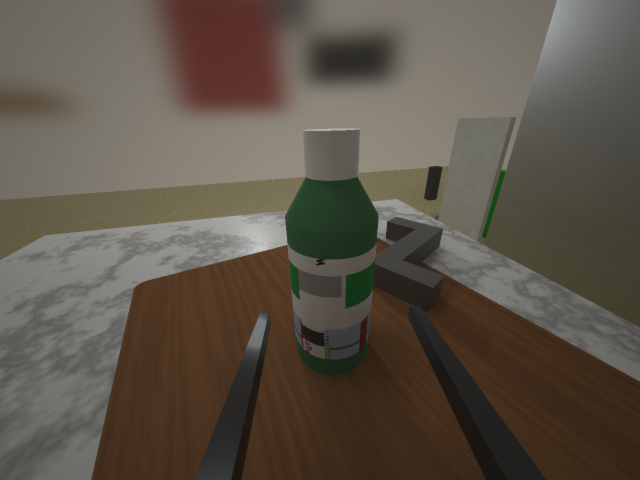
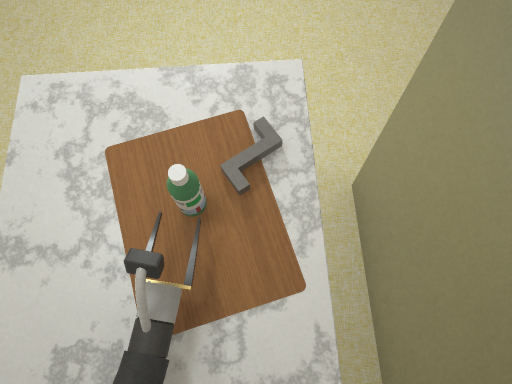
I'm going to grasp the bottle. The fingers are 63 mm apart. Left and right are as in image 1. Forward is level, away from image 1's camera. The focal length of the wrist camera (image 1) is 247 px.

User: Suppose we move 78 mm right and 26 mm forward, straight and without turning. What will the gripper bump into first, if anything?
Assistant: Nothing

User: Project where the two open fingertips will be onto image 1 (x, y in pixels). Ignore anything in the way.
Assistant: (423, 279) and (537, 275)

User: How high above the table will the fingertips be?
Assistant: 70 mm
